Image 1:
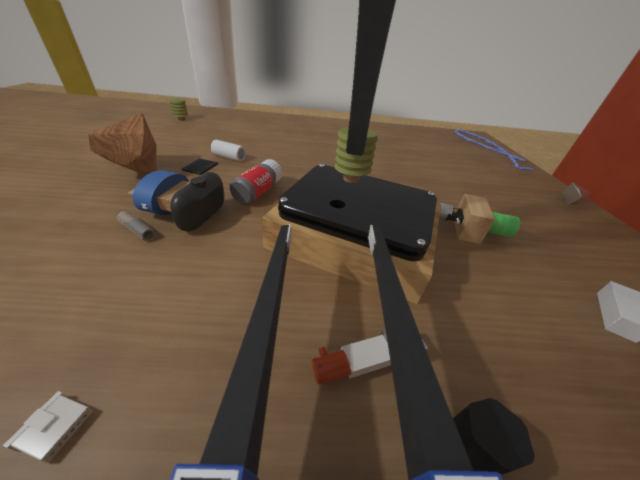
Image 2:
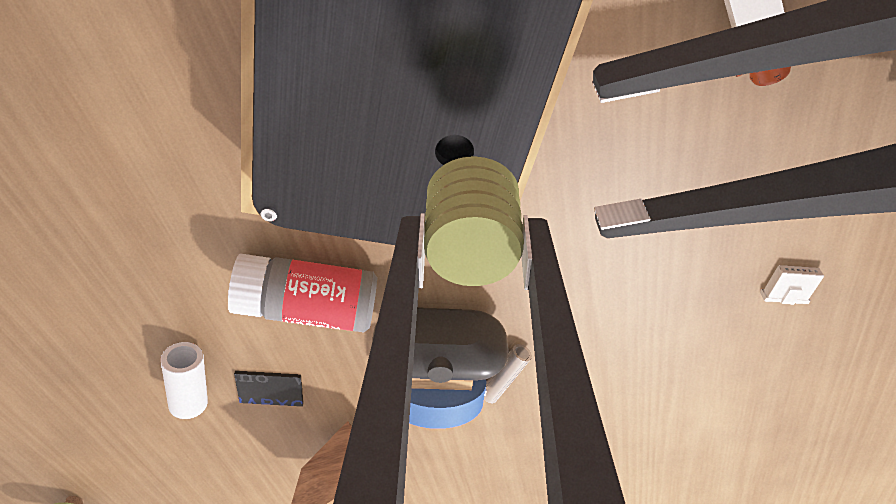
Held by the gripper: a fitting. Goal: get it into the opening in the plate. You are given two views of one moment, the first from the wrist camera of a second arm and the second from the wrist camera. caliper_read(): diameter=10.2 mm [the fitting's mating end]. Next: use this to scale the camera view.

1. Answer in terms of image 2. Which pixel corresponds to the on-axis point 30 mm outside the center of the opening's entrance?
(455, 216)
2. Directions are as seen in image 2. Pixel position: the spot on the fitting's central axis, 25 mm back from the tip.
(473, 242)
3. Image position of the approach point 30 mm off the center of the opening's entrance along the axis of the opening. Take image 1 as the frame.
(343, 162)
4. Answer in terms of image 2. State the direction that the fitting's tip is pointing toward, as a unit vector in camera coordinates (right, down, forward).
[0.02, -0.68, 0.73]
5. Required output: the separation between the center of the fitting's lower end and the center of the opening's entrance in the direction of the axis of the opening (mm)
22 mm
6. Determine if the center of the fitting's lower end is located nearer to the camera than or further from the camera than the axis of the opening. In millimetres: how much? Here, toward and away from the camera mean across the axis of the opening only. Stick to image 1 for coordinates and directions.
Nearer, 5 mm
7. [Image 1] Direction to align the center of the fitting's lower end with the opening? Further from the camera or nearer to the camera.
Further
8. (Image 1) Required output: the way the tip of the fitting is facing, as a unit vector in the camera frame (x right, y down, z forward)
[-0.07, 0.79, 0.61]
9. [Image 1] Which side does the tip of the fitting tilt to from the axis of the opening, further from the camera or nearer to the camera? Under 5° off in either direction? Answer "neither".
neither
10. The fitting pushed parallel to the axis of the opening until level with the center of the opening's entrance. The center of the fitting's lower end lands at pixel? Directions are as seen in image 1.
(346, 208)
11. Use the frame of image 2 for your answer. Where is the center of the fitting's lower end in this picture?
(472, 176)
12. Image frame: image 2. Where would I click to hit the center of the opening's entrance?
(454, 151)
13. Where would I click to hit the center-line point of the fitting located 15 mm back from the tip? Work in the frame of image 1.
(354, 156)
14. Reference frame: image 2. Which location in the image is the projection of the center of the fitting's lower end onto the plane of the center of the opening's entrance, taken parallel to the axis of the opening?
(470, 131)
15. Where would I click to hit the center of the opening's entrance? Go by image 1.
(337, 203)
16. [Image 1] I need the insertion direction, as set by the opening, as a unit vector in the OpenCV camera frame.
[-0.08, 0.77, 0.63]
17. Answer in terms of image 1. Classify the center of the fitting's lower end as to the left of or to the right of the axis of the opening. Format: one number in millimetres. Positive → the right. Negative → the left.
6
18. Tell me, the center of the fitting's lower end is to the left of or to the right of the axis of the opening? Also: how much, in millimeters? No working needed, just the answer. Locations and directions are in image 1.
Right, 6 mm
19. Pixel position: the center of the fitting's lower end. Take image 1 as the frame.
(351, 179)
